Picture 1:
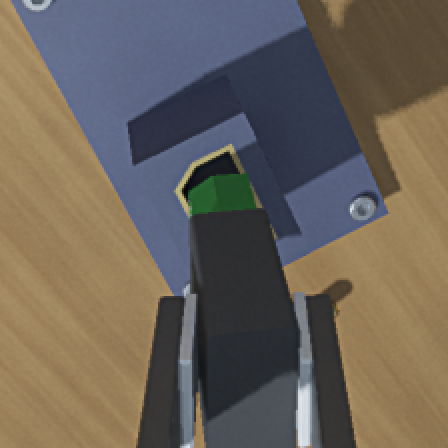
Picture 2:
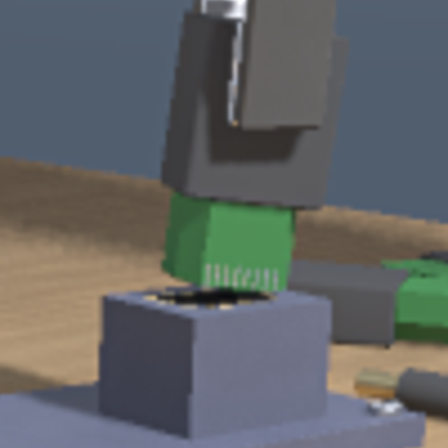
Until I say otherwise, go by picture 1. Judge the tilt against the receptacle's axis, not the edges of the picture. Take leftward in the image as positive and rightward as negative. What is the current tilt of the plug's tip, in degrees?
-4°
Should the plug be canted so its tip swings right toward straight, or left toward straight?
Left
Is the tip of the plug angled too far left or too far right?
Too far right
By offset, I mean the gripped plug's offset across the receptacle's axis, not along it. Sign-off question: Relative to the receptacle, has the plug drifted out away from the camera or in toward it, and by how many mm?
Out away from the camera, 0.8 mm
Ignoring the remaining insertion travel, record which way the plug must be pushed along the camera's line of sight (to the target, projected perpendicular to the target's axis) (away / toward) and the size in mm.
Toward, 0.8 mm
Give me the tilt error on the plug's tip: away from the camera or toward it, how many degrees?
Toward the camera, 5°
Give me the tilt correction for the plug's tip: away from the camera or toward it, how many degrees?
Away from the camera, 5°
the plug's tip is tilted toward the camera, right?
yes
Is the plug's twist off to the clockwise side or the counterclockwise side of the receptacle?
clockwise
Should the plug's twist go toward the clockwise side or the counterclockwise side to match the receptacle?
counterclockwise
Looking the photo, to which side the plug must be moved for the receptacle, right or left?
Right
